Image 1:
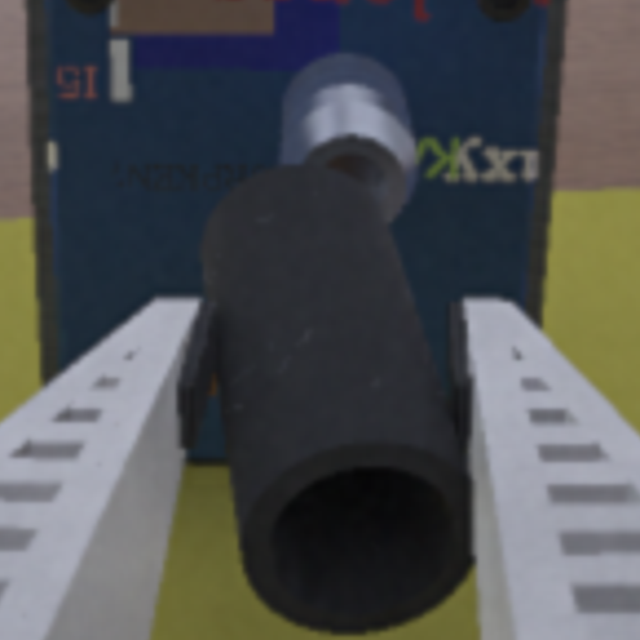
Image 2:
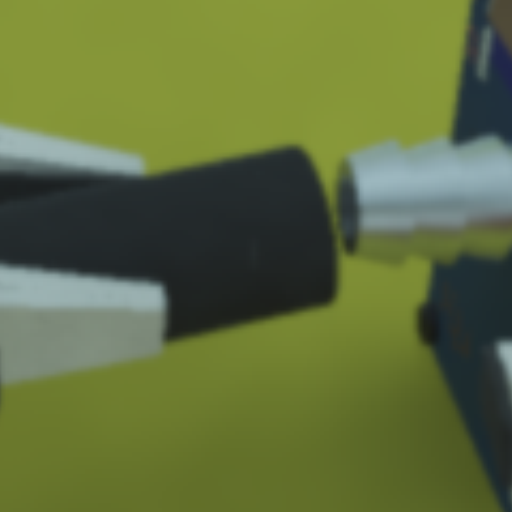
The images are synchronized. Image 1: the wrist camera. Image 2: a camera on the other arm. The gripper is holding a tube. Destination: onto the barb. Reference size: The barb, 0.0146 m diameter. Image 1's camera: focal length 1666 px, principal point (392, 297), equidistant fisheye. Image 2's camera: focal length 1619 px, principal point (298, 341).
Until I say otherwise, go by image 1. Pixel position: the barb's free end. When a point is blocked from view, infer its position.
(350, 186)
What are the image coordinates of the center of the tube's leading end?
(295, 248)
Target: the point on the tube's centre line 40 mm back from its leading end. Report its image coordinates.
(349, 484)
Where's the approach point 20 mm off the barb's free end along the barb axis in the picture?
(357, 264)
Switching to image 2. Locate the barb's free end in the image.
(347, 207)
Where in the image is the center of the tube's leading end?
(313, 224)
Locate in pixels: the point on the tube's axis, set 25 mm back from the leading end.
(107, 270)
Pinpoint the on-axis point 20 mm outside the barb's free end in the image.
(172, 217)
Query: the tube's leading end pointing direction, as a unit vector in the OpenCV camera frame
[0.95, -0.22, 0.22]
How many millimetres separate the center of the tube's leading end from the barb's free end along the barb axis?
2.3 mm
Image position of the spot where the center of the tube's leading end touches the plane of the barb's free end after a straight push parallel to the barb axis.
(331, 223)
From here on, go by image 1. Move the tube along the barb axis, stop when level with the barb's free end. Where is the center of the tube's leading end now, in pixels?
(295, 240)
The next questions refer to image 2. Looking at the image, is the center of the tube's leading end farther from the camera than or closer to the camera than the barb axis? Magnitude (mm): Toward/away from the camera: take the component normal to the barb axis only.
Farther, 7.9 mm
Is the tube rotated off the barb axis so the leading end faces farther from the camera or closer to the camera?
Farther
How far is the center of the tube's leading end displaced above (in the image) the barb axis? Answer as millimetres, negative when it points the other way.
-1.8
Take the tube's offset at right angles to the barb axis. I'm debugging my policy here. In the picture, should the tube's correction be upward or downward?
Upward
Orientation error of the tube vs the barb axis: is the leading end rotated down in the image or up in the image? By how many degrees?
Up, 9 degrees
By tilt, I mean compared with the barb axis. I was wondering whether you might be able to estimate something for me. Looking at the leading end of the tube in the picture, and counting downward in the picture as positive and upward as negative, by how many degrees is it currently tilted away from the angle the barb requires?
-9°
